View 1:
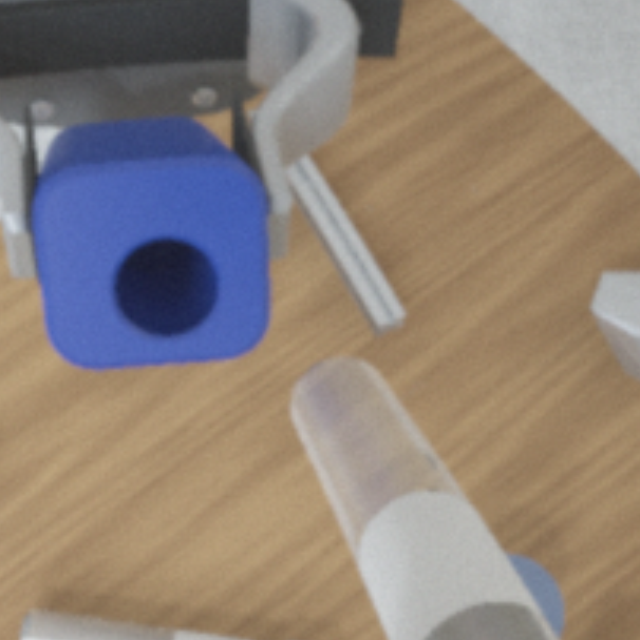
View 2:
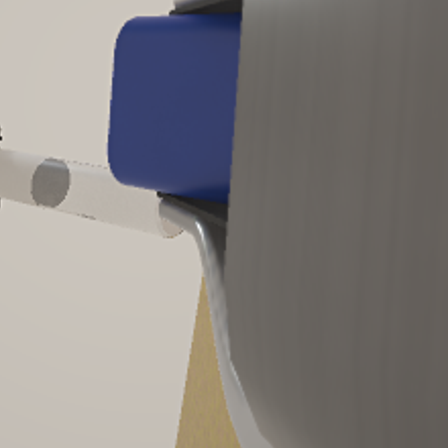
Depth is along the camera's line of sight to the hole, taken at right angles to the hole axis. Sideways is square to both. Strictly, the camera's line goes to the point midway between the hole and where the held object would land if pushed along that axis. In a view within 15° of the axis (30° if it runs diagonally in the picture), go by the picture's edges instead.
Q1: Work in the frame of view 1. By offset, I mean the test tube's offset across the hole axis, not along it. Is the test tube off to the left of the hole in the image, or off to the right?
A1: It's off to the right.

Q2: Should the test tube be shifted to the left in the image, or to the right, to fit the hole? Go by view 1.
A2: It should be shifted to the left.

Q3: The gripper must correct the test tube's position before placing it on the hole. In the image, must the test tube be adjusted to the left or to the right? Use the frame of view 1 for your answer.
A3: To the left

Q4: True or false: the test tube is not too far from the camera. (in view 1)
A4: False

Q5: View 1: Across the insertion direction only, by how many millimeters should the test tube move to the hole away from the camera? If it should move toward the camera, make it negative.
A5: -25 mm
